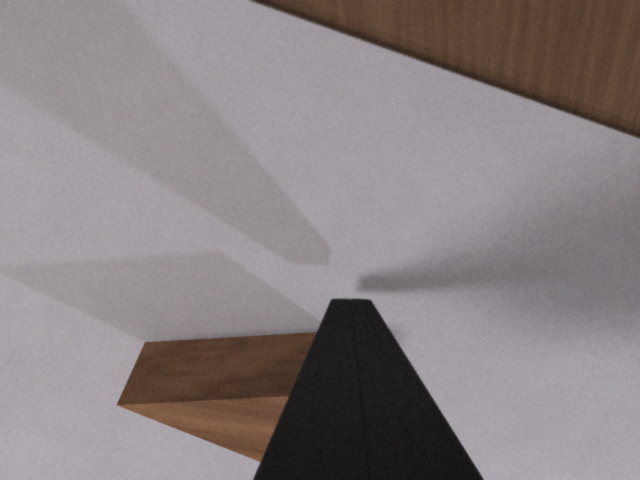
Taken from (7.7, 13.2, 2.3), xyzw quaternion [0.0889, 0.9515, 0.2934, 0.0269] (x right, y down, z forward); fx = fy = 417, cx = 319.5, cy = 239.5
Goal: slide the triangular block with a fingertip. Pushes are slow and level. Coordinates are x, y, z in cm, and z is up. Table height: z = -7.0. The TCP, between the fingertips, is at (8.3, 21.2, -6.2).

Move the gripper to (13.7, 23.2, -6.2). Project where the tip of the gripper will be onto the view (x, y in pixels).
(192, 375)

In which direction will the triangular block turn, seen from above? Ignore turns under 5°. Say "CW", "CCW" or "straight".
CCW

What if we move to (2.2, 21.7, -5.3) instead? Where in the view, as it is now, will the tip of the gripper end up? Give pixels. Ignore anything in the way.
(602, 314)

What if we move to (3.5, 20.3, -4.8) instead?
(561, 289)

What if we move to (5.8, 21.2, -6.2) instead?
(443, 291)
